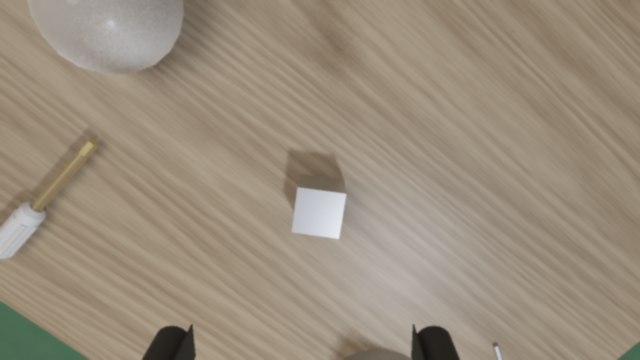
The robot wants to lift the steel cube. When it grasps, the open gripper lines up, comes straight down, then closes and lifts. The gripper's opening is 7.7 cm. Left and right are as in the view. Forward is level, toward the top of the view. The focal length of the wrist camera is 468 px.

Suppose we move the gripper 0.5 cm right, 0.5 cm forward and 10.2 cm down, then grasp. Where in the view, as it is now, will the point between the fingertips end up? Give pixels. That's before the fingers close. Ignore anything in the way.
(320, 220)

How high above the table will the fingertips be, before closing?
3.6 cm

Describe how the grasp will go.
The fingers miss it, and close on air.
